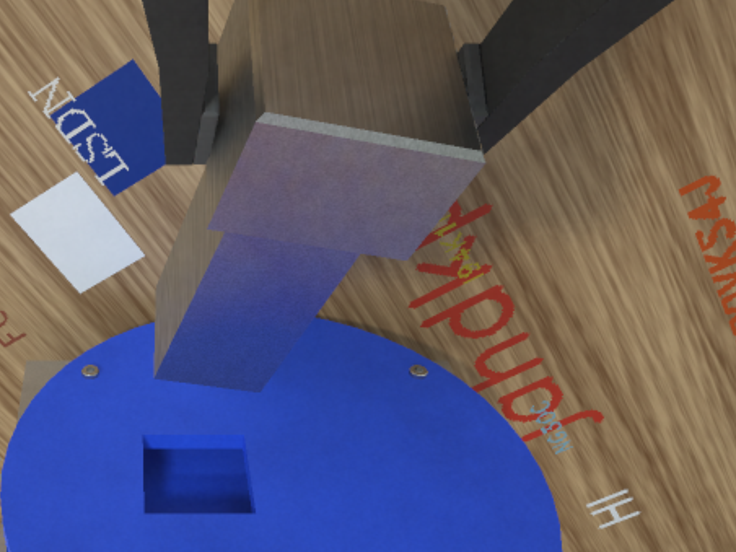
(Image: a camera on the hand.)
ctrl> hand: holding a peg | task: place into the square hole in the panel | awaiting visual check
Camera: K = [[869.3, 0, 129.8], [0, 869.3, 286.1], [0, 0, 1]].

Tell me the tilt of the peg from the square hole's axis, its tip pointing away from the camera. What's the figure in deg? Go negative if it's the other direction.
20

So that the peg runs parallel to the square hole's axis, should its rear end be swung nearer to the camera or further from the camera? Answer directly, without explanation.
further

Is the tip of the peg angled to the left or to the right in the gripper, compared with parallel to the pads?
left

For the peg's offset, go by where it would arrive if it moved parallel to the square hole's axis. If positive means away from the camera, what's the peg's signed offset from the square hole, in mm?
-1.3 mm

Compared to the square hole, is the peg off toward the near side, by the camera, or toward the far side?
Toward the near side, 1.3 mm.

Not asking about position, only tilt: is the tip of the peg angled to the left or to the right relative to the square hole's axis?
left

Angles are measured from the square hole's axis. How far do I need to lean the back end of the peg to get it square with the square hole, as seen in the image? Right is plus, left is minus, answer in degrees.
-14°

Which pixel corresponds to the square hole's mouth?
[196, 472]

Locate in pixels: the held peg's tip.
[205, 339]

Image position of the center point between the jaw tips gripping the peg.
[317, 132]

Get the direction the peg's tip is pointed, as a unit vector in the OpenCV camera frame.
[-0.20, 0.55, 0.81]

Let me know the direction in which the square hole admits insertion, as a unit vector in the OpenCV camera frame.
[0.00, 0.82, 0.57]

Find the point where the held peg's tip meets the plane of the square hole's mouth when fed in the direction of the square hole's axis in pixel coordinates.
[197, 476]

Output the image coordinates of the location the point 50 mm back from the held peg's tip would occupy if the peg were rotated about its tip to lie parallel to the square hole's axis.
[219, 118]
